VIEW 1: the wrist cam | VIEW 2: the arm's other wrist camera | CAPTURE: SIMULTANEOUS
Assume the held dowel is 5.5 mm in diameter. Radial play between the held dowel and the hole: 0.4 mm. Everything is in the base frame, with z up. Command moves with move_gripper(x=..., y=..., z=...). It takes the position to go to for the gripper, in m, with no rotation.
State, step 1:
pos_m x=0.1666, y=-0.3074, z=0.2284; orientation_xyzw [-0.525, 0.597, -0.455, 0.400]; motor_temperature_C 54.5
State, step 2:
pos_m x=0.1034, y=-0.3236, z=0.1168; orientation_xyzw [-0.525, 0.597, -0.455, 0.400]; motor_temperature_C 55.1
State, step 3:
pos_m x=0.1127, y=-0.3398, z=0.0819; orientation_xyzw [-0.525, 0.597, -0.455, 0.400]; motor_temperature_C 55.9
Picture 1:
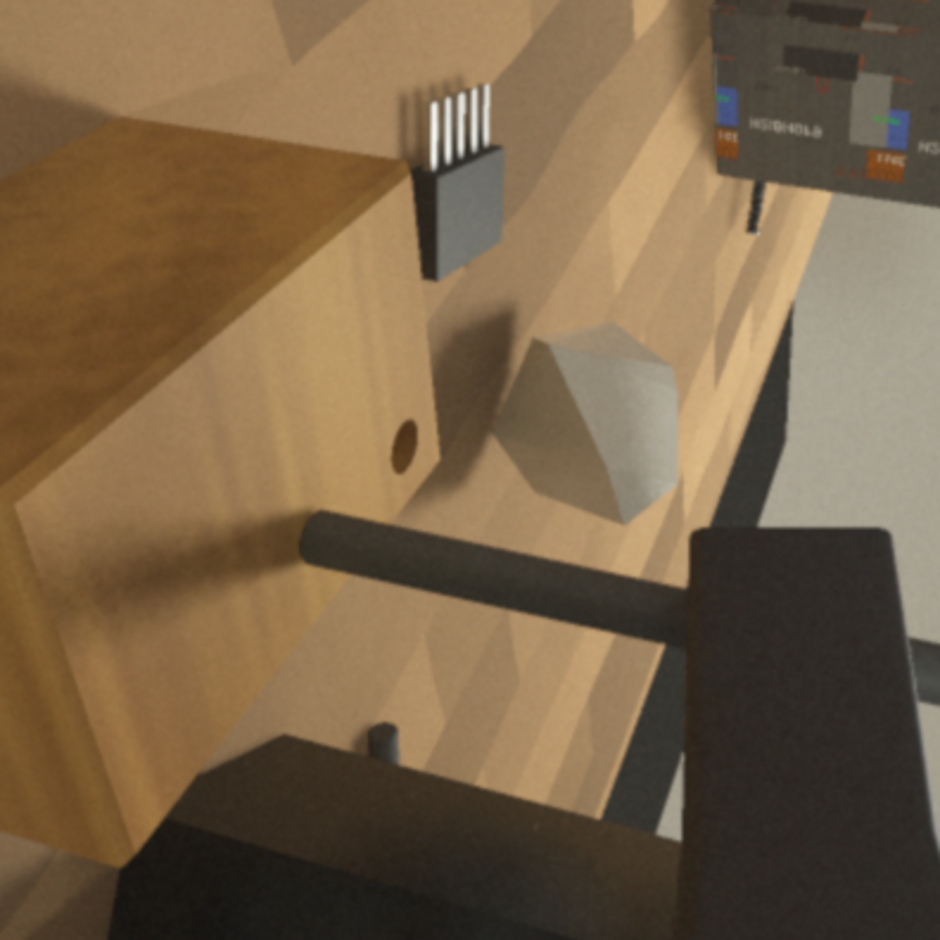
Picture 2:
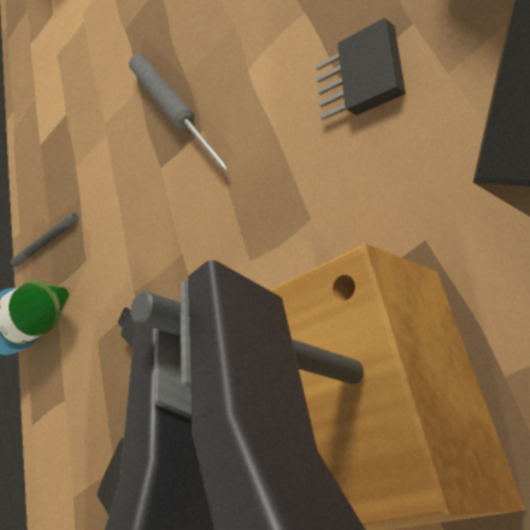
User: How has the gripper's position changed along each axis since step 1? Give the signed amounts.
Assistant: x=-0.0539, y=-0.0324, z=-0.1465
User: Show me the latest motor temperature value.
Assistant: 55.9 C
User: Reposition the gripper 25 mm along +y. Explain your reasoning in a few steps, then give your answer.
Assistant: Now at x=0.1127, y=-0.3398, z=0.0819
Move by x=0.0000, y=0.0250, z=0.0000
x: 0.1127 + 0.0000 = 0.1127
y: -0.3398 + 0.0250 = -0.3148
z: 0.0819 + 0.0000 = 0.0819
Final answer: move_gripper(x=0.1127, y=-0.3148, z=0.0819)
